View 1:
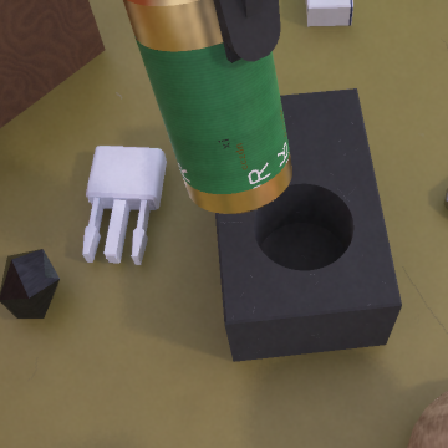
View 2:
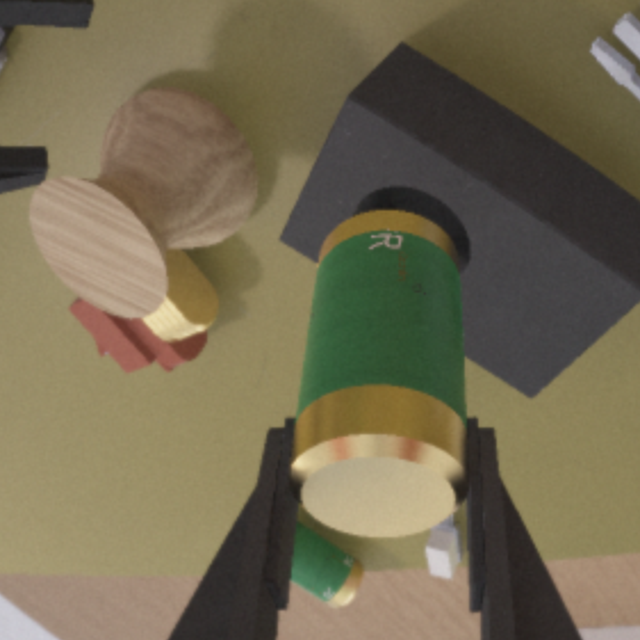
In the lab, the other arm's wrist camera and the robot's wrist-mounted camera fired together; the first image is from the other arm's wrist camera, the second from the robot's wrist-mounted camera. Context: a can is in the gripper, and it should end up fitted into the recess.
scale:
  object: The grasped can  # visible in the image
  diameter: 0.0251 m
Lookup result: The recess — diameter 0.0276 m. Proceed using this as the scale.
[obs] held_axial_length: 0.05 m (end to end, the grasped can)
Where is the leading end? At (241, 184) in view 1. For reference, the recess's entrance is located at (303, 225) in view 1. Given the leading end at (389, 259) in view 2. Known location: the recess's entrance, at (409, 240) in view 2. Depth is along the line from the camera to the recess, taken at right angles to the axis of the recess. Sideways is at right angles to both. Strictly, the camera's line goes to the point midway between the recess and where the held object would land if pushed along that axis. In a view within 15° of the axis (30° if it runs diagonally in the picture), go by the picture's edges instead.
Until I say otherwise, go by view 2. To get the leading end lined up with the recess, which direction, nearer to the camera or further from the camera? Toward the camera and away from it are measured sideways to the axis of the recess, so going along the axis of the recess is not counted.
further
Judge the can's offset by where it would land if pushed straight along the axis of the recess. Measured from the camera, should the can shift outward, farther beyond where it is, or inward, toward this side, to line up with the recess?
Outward
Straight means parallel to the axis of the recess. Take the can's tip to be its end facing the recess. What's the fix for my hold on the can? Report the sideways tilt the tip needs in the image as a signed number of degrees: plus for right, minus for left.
18°
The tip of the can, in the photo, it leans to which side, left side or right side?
left
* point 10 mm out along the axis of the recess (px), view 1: (304, 205)
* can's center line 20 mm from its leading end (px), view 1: (222, 110)
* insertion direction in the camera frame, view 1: [0.00, 0.40, 0.92]
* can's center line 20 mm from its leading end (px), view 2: (385, 340)
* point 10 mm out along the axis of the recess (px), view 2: (393, 267)
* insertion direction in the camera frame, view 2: [0.33, -0.71, 0.62]
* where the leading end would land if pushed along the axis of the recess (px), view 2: (434, 187)
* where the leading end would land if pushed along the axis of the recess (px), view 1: (247, 237)
